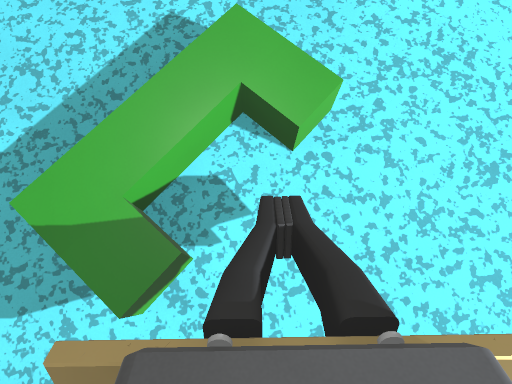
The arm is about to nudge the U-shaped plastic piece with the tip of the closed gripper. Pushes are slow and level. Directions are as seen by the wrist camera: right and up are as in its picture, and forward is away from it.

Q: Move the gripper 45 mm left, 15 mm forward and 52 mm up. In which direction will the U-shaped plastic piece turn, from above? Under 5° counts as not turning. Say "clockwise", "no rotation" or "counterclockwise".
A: counterclockwise
